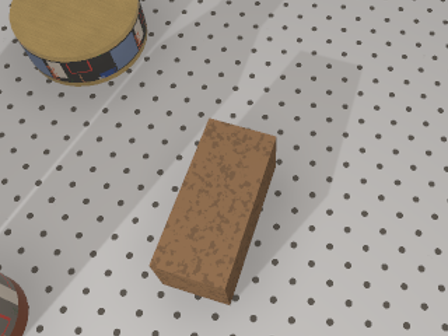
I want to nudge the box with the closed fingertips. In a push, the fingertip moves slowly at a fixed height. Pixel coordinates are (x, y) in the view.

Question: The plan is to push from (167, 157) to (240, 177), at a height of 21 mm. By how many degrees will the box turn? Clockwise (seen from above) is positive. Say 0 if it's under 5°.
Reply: 40
